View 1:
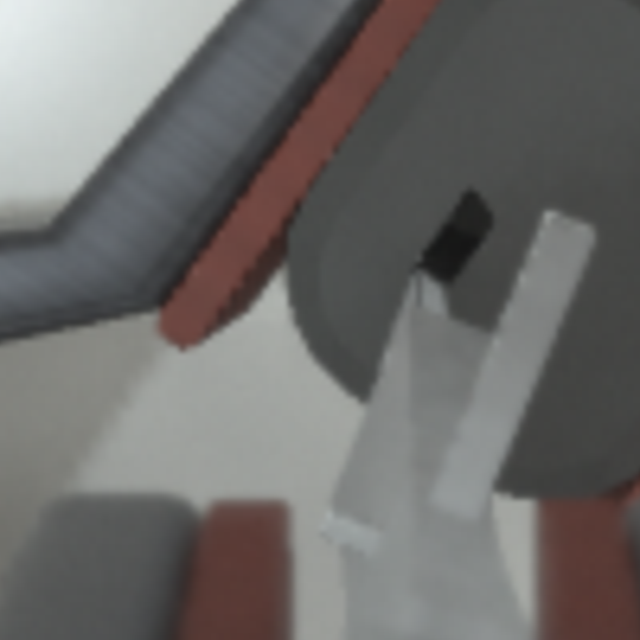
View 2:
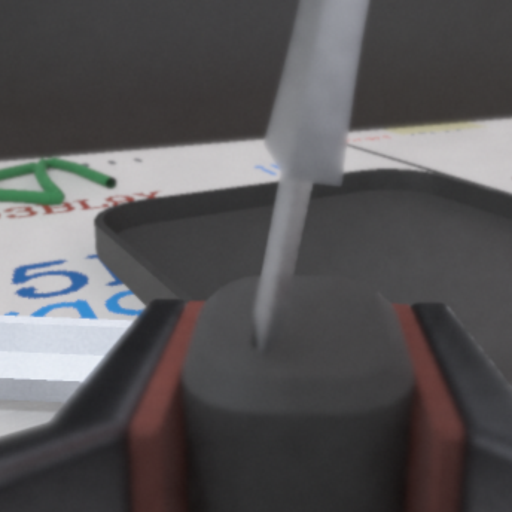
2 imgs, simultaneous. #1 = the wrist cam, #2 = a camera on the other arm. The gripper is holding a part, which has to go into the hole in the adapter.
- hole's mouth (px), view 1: [456, 242]
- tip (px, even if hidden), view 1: [414, 304]
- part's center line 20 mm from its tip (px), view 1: [416, 474]
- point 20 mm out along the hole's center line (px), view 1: [386, 327]
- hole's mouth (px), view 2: [263, 334]
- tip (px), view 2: [263, 348]
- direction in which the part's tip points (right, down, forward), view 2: [-0.19, 0.94, 0.30]
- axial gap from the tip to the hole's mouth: 0.04 cm
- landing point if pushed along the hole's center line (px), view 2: [263, 353]
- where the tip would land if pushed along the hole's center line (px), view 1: [416, 302]
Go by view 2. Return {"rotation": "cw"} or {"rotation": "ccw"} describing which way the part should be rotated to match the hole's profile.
{"rotation": "cw"}
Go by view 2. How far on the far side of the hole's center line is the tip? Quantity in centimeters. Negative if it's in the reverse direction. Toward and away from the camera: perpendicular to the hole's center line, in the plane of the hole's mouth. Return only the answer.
-0.29
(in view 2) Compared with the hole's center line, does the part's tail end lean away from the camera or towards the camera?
towards
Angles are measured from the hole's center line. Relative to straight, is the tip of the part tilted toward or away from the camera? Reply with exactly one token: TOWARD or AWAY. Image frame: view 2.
AWAY
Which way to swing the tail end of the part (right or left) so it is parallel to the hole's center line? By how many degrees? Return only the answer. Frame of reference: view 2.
left, 10.1°
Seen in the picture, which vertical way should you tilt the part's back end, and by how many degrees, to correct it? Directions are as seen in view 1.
Up, 7.1°
